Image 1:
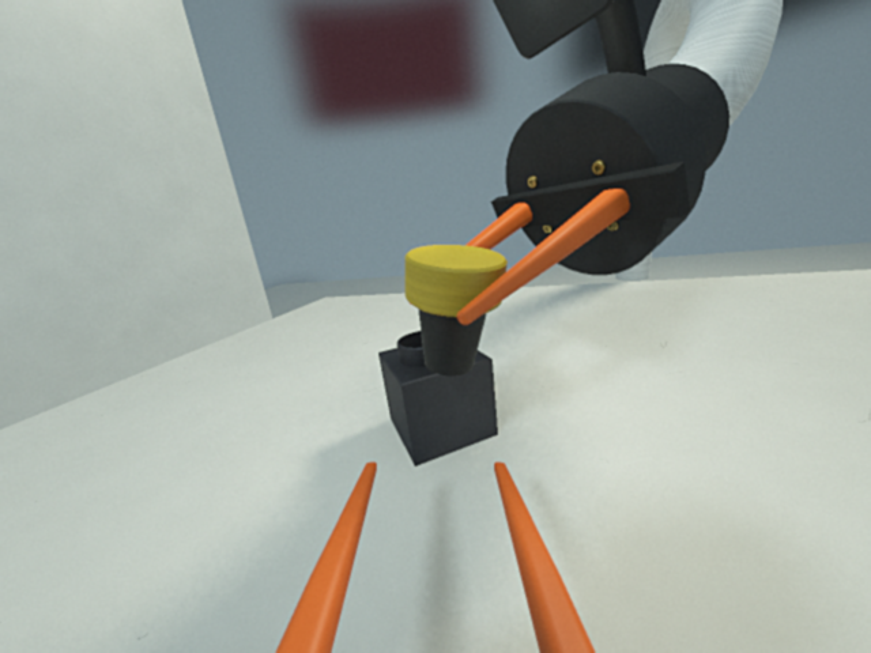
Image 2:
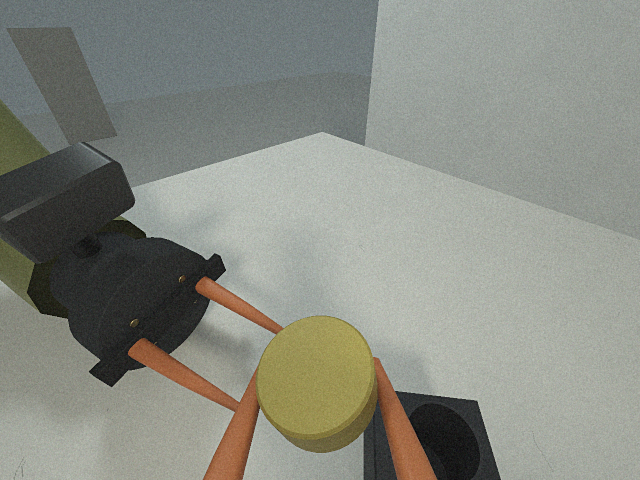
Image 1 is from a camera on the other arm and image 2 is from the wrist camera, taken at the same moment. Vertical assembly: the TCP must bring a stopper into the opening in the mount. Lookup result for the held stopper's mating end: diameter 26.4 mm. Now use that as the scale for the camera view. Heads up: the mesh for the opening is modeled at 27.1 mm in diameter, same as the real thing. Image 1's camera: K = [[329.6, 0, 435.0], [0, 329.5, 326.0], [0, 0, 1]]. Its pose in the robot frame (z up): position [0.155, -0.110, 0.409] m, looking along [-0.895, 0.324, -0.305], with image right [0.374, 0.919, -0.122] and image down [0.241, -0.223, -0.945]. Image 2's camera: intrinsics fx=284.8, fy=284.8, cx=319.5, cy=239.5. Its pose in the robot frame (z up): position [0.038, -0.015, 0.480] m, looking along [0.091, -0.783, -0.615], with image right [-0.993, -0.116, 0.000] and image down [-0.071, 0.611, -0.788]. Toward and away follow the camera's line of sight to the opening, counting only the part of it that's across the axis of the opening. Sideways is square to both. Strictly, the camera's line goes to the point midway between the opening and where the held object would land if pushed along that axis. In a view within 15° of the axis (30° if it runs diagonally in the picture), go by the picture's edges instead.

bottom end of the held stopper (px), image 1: (449, 361)
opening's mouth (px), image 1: (423, 338)
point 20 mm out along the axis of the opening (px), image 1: (418, 302)
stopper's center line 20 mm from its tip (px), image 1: (451, 318)
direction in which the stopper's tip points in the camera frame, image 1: [-0.04, 0.90, 0.44]
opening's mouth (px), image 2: (442, 440)
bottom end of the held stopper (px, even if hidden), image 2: (336, 414)
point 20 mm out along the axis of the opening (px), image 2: (457, 419)
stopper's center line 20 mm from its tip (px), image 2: (327, 397)
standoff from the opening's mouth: 2.3 mm
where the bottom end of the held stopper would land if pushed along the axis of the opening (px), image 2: (336, 417)
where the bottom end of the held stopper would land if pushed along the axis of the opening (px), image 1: (449, 366)

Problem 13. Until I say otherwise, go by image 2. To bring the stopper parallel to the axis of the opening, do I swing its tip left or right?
left

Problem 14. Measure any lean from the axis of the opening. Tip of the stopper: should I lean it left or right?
Left.

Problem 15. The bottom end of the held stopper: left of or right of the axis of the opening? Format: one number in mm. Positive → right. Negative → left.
-39.0

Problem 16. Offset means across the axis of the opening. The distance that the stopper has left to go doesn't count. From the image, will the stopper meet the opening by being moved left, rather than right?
No

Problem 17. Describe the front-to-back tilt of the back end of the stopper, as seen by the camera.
Leaning toward the camera

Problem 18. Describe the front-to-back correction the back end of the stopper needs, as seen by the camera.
Leaning away from the camera

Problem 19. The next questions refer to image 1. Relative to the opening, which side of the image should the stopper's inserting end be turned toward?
Right
